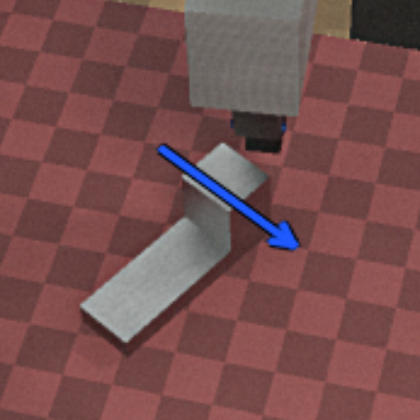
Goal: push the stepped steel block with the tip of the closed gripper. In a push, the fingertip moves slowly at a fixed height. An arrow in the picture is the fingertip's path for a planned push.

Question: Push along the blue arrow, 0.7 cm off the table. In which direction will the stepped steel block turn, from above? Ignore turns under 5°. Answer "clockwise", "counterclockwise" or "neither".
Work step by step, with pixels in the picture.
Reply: The push goes from (162, 149) to (293, 244).
In the picture, it goes mostly right.
The center of mass is at (197, 239). Projected to the push's height, it's at (197, 248).
The push's line passes above the center of mass.
Pushing right, above the center of mass, turns it clockwise.
Answer: clockwise
